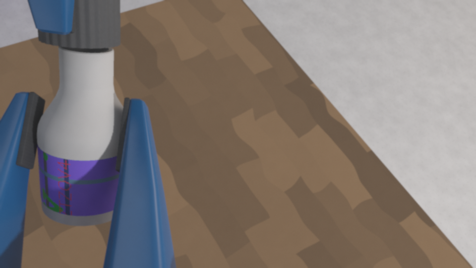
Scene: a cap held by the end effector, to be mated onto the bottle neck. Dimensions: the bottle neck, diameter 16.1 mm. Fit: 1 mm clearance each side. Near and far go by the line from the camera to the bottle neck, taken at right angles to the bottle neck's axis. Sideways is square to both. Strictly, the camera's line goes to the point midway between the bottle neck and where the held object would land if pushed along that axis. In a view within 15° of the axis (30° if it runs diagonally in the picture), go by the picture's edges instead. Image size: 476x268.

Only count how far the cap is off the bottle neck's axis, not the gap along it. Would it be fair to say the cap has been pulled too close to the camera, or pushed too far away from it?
pulled
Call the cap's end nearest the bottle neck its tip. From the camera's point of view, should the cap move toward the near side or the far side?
Toward the far side.
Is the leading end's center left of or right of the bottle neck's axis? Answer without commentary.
Left
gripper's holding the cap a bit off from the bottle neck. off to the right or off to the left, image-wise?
to the left
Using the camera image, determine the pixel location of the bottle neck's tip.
[86, 47]
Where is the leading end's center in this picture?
[80, 41]
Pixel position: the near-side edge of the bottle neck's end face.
[87, 53]
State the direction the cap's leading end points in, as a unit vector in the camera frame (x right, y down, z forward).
[-0.11, 0.92, 0.37]
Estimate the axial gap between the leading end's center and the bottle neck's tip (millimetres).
2 mm
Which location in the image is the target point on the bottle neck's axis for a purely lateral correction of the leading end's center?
[86, 40]
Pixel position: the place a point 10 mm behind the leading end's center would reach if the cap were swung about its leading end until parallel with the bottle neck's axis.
[80, 7]
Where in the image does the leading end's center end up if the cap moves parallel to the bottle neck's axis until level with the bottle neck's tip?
[81, 48]
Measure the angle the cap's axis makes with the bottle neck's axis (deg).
2°
